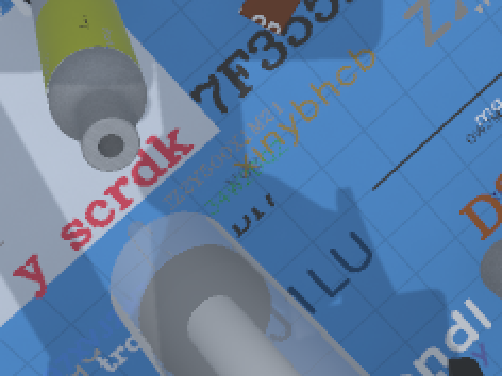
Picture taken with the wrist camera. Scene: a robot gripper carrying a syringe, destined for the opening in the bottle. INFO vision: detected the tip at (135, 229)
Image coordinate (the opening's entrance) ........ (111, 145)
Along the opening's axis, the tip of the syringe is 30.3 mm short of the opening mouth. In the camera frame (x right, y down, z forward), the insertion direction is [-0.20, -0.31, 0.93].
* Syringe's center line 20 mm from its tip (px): (181, 283)
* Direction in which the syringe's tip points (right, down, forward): [-0.43, -0.26, 0.86]
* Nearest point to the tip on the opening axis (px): (131, 221)
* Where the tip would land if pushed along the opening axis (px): (114, 153)
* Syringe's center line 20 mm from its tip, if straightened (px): (152, 291)
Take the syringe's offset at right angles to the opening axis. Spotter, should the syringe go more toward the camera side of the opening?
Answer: Yes
